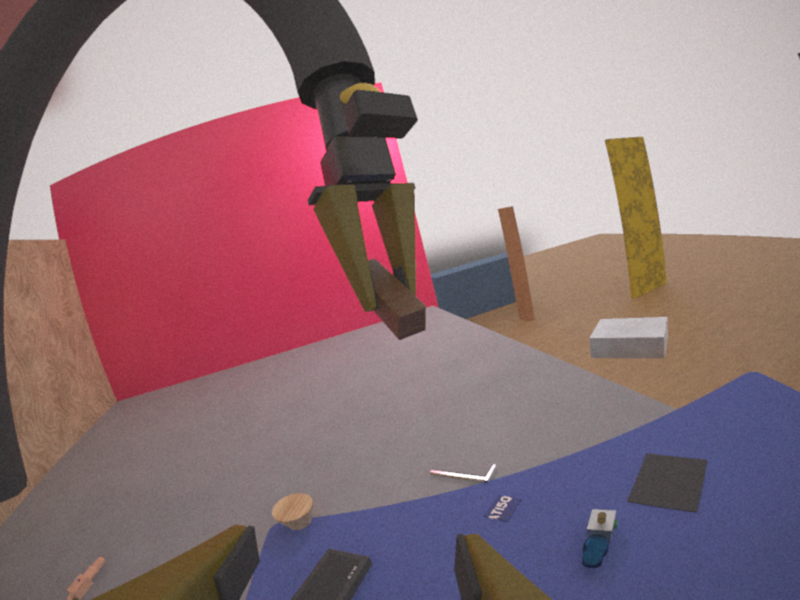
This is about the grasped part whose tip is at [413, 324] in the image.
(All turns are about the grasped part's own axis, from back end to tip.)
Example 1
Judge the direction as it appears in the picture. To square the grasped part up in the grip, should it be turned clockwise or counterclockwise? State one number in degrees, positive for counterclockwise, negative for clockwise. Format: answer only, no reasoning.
-9.5

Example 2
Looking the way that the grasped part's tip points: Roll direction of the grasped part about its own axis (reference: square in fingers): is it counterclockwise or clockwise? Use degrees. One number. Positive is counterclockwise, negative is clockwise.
-9.5

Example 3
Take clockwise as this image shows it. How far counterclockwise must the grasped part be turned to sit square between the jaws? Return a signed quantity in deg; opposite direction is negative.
-9.5
